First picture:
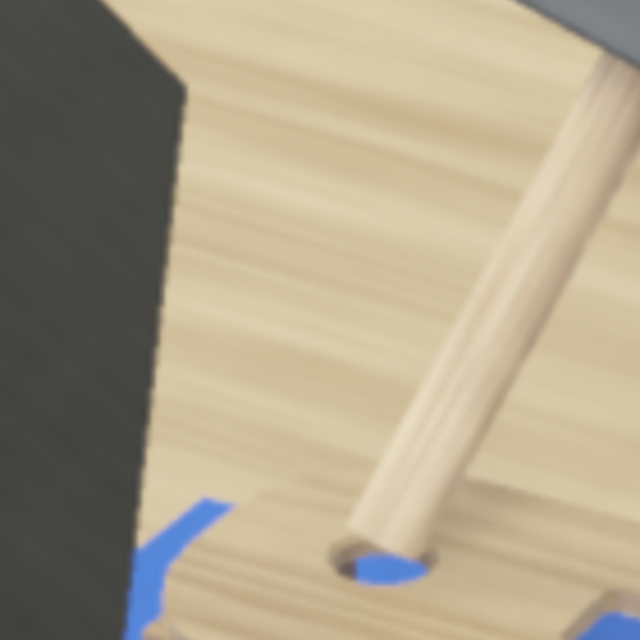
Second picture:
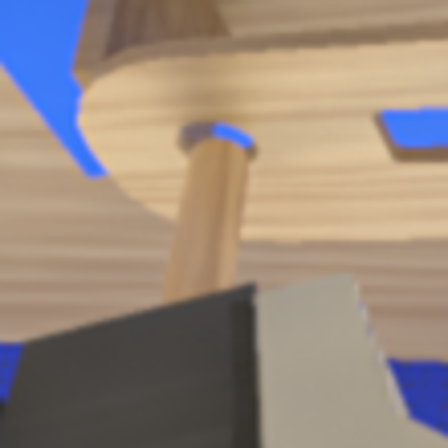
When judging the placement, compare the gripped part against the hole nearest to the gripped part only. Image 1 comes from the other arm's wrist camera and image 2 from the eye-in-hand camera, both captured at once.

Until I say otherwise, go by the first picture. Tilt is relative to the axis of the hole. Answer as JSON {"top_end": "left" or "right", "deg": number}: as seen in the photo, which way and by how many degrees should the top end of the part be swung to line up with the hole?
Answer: {"top_end": "left", "deg": 27}

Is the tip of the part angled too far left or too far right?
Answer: Too far left

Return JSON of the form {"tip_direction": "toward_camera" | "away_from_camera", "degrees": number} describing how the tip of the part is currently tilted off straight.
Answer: {"tip_direction": "toward_camera", "degrees": 20}

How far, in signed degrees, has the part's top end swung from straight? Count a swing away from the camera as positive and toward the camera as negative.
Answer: +20°

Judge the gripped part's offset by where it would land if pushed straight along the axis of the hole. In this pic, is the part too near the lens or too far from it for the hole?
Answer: Too near

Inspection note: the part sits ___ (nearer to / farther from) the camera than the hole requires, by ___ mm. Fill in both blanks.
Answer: Nearer to, 0.7 mm

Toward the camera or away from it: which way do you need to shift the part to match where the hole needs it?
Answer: Away
